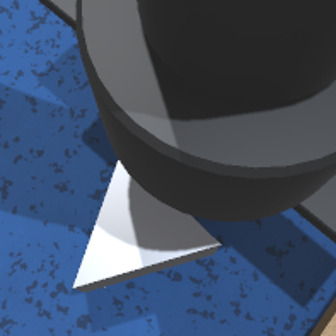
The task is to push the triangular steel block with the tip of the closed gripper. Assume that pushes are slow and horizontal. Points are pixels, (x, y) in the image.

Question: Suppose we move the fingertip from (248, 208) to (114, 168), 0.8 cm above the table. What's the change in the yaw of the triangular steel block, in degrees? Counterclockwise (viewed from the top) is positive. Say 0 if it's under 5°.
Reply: 19
